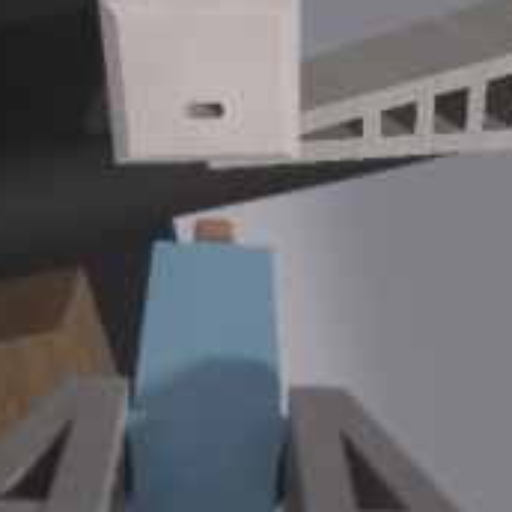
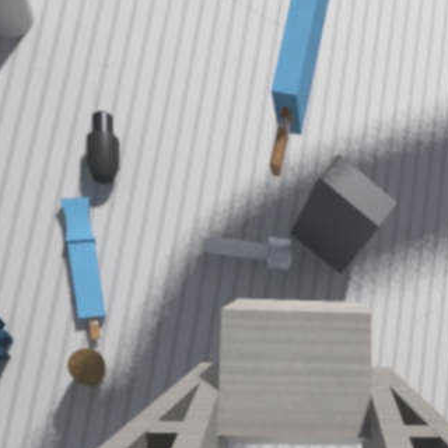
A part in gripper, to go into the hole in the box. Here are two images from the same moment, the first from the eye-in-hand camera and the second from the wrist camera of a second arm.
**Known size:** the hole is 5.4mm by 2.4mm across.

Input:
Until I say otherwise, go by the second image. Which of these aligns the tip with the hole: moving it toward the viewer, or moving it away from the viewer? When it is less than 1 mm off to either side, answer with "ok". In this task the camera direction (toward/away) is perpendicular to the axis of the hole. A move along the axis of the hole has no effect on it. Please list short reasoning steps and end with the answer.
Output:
The second image: tip at (275, 170), hole at (278, 315)
The first image: tip at (214, 225), hole at (203, 110)
Let g be the gap along the axis, d the offset away from the second image's camera, and s the offset to the right in the second image
s ≈ -1.3 mm
In the second image it looks 26.2 mm out along the axis: 0.97 g - 0.25 d = 26.2
In the first image it looks 1.7 mm across the axis (right is positive): -0.99 d - 0.12 s = 1.7
Solving: g = 26.6 mm, d = -1.6 mm
Answer: away

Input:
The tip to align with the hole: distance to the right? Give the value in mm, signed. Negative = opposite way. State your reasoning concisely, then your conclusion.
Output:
Tip at (275, 170), hole at (278, 315)
Gap along the axis ≈ 26.7 mm
Pushed straight in, it lands at (271, 313)
Its miss has a component of 7.3 px to the left
Scale that way ≈ 5.62 px/mm
Offset = 7.3 / 5.62 = 1.3 mm
Answer: 1.3

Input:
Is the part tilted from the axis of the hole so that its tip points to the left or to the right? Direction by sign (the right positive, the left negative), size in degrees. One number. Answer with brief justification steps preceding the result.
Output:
Tip at (275, 170)
30 mm back along its center line: (306, 22)
If it were straight, that would be at (278, 19)
The difference has a component of 27.5 px to the right
At about 5.34 px/mm, that's 27.5 / 5.34 = 5.1 mm
Its tail end leans asin(5.1 / 30) = 10° that way, so its tip points to the left
Answer: -10
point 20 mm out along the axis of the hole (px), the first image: (200, 187)
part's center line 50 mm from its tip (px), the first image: (206, 441)
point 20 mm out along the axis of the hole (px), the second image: (281, 209)
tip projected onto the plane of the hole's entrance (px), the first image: (216, 119)

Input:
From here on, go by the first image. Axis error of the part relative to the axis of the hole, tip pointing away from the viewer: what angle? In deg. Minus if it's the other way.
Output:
10

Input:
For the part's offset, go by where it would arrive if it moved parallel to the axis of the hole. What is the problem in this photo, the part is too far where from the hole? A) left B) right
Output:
B

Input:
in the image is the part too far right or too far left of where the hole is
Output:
too far right
